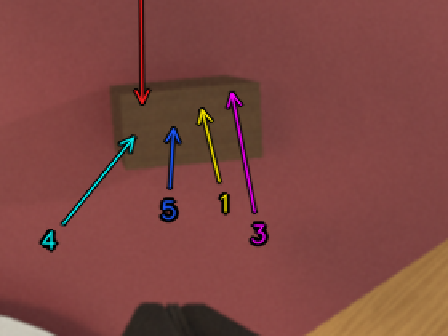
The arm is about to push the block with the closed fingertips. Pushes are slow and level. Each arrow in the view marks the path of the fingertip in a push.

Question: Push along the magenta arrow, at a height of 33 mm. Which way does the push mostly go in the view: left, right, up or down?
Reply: up

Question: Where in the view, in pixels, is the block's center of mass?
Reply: [179, 118]

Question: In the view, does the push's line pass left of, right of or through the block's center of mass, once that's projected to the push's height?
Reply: Right of it

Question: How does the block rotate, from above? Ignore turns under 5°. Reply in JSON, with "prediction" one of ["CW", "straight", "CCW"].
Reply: {"prediction": "CCW"}
